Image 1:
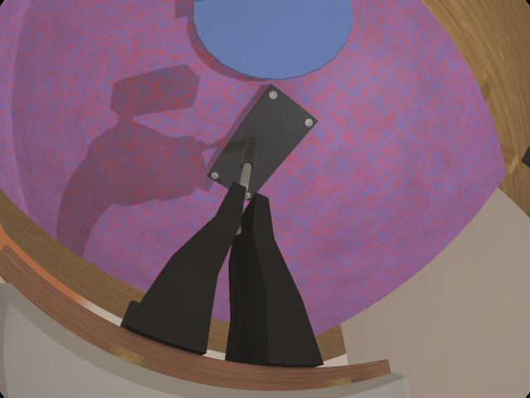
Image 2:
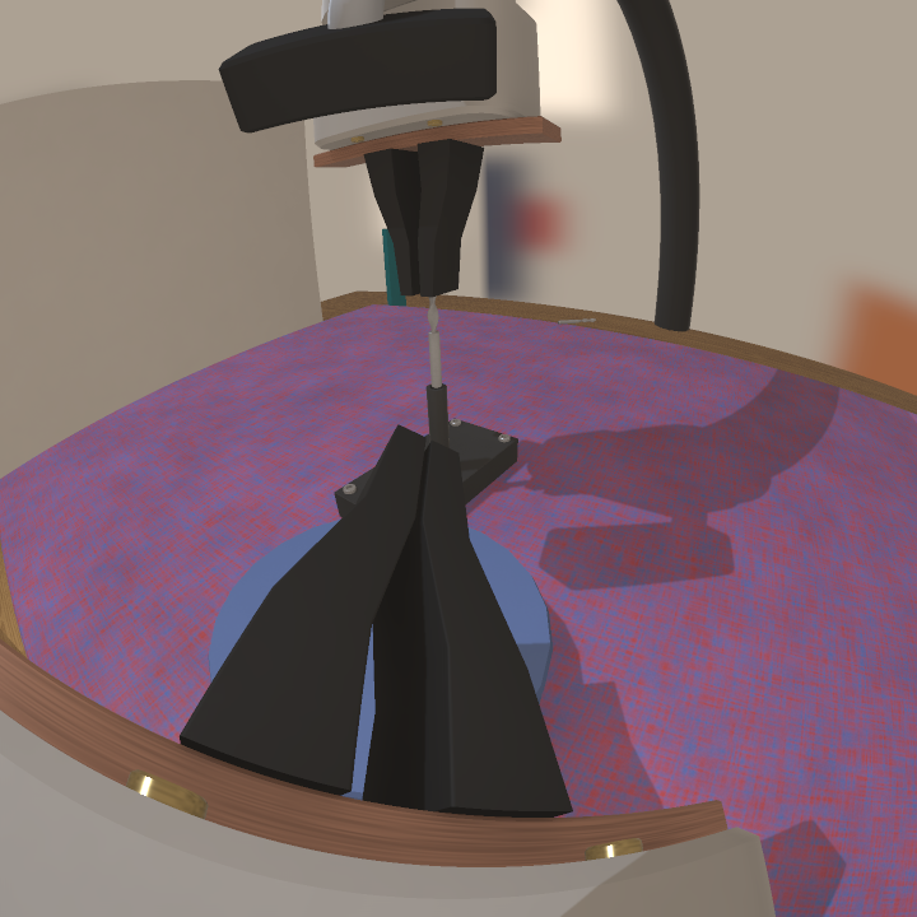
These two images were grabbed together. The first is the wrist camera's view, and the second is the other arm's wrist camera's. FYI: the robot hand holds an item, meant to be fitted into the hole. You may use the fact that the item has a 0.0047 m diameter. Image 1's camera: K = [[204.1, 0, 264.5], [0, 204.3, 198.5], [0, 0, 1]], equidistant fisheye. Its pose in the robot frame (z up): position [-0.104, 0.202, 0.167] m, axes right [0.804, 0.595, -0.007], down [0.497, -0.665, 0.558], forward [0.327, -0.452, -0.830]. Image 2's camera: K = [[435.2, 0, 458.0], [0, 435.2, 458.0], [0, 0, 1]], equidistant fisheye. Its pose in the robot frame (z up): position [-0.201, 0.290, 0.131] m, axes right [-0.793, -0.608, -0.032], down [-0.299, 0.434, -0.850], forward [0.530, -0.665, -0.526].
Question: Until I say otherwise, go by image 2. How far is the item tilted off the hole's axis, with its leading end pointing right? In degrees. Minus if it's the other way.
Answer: 0
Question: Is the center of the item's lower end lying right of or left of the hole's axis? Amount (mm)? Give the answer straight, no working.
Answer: 0 mm
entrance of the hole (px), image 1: (248, 166)
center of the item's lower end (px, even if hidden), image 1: (247, 166)
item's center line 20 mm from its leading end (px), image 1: (244, 182)
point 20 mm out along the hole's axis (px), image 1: (244, 183)
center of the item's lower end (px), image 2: (436, 386)
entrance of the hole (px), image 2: (436, 386)
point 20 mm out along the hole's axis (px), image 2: (433, 343)
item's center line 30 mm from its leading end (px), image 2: (433, 320)
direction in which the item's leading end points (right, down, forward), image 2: [0.03, 0.85, 0.53]
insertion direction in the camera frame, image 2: [0.03, 0.85, 0.53]
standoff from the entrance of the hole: 0 mm
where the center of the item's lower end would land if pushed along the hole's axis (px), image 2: (436, 386)
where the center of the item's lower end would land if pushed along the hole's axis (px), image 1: (247, 166)
